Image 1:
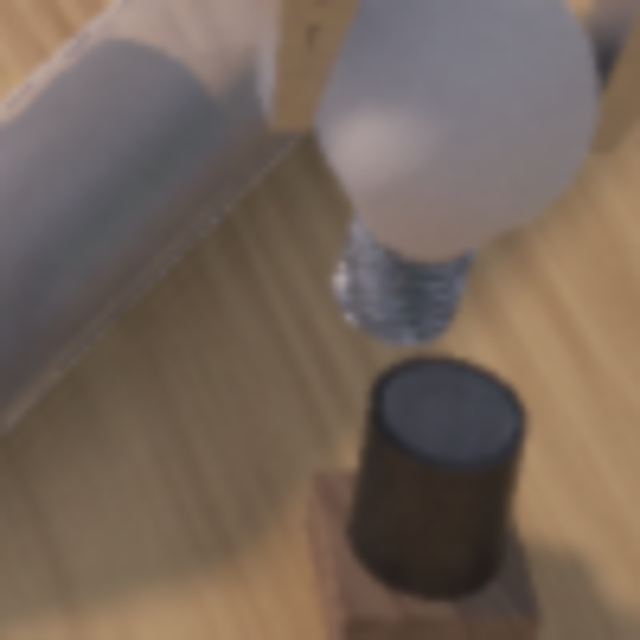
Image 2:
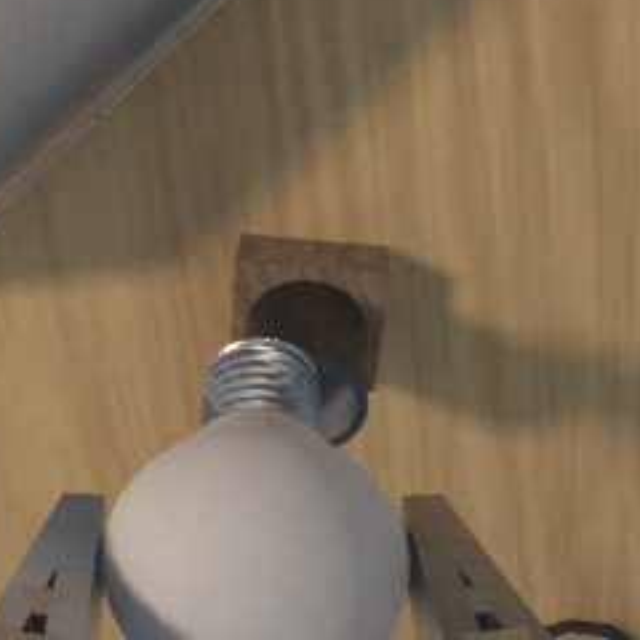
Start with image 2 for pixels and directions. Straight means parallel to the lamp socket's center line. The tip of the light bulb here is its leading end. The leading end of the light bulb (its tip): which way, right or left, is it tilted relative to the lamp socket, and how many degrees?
Left, 3°
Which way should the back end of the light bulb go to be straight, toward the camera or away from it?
Toward the camera, by 5°.
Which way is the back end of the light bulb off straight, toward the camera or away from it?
Away from the camera, by 5°.
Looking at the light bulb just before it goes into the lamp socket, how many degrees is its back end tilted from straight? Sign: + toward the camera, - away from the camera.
-5°
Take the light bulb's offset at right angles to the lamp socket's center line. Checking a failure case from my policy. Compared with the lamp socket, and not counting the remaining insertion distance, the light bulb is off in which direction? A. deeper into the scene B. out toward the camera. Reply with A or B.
B
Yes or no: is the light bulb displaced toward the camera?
Yes
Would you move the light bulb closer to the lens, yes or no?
No
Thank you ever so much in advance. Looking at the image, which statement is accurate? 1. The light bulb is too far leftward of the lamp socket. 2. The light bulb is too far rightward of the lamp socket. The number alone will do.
1
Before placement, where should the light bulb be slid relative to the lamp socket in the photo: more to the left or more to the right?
It should be slid more to the right.
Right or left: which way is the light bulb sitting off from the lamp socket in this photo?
left
